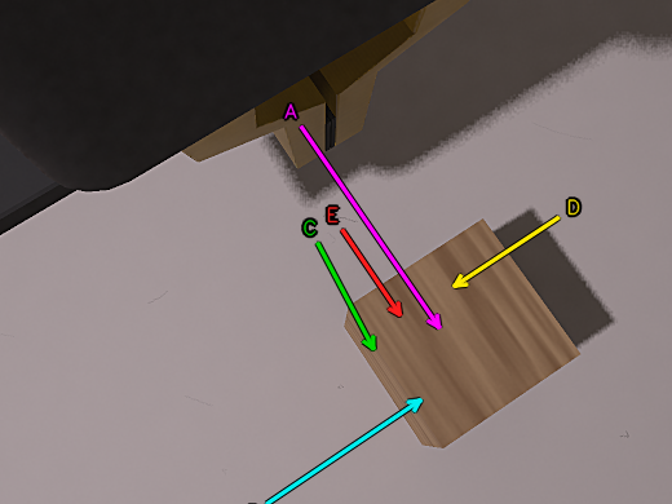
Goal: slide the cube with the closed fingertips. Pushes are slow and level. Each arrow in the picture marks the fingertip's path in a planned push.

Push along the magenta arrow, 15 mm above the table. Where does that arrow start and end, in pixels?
From [301, 127] to [438, 326]

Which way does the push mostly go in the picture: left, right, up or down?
down

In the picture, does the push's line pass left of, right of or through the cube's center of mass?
Through it

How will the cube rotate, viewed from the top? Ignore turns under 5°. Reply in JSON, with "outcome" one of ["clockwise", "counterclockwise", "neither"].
{"outcome": "neither"}
